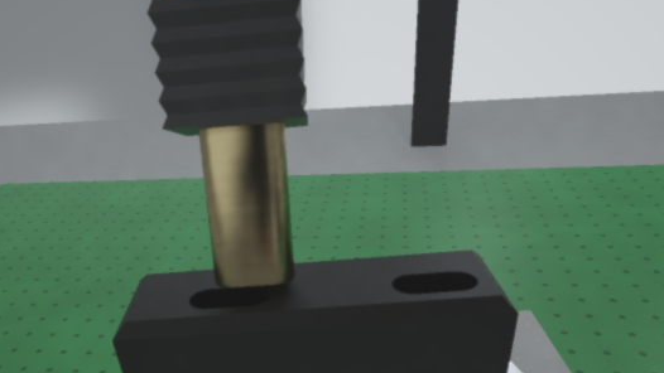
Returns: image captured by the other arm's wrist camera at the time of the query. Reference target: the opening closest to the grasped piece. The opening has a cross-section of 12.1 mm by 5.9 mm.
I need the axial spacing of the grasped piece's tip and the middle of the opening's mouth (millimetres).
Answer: 1.0 mm

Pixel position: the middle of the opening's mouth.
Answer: (229, 297)

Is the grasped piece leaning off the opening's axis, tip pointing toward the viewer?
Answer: Yes

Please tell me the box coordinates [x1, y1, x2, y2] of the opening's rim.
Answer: [189, 285, 270, 309]

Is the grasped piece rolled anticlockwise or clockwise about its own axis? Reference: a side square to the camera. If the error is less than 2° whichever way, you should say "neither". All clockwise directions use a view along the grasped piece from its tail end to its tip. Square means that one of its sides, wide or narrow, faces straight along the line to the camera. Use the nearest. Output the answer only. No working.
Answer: Clockwise

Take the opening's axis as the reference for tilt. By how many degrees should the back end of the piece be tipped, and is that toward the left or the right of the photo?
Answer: 2.6°, toward the left.

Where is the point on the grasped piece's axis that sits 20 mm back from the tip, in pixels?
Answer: (242, 139)

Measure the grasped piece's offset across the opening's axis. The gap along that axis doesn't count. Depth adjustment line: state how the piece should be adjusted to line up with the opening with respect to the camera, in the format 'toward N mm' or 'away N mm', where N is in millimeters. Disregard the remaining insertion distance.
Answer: toward 1.8 mm

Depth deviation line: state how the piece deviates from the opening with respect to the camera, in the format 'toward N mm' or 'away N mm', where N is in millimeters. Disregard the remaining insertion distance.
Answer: away 1.8 mm

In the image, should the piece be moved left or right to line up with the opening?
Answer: Left

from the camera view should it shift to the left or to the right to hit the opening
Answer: to the left

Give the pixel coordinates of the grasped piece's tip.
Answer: (255, 282)

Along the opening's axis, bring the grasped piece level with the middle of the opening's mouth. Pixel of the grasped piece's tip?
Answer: (255, 287)
